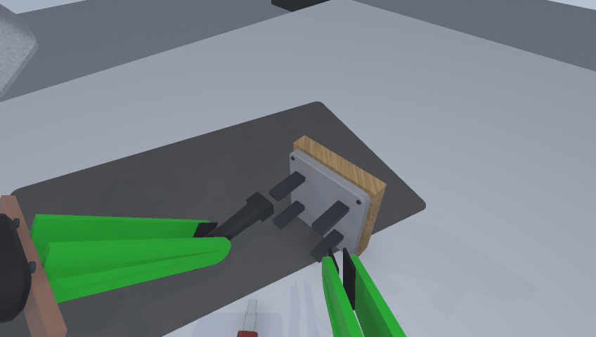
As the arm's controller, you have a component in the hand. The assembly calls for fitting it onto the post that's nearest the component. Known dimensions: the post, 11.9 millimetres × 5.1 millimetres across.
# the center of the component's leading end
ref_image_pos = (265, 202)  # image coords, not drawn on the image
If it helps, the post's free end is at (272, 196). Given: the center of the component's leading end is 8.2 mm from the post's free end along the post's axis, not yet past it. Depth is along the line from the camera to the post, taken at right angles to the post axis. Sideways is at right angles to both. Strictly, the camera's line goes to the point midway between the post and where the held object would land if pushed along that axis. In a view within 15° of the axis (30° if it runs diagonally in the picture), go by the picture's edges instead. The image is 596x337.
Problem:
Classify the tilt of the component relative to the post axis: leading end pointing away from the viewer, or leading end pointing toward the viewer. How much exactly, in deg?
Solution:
away, 0.1°
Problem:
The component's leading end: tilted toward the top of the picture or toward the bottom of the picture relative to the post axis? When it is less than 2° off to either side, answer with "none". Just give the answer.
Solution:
none
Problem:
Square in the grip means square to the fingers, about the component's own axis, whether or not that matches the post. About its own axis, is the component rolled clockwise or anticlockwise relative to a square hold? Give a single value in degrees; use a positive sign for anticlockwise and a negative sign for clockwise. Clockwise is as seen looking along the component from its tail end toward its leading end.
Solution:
-4.4
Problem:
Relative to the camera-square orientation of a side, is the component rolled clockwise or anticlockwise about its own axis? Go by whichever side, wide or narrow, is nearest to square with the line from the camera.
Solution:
anticlockwise
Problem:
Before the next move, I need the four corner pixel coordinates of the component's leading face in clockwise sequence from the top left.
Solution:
(257, 190), (273, 203), (274, 213), (258, 200)
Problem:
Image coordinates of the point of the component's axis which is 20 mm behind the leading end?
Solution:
(247, 216)
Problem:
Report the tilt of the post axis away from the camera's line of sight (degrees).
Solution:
66.9°
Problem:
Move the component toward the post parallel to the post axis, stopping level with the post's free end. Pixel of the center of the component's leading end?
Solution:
(272, 196)
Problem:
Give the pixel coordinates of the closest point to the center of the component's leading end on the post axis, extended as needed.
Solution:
(265, 202)
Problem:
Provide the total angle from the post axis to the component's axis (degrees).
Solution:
0.1°
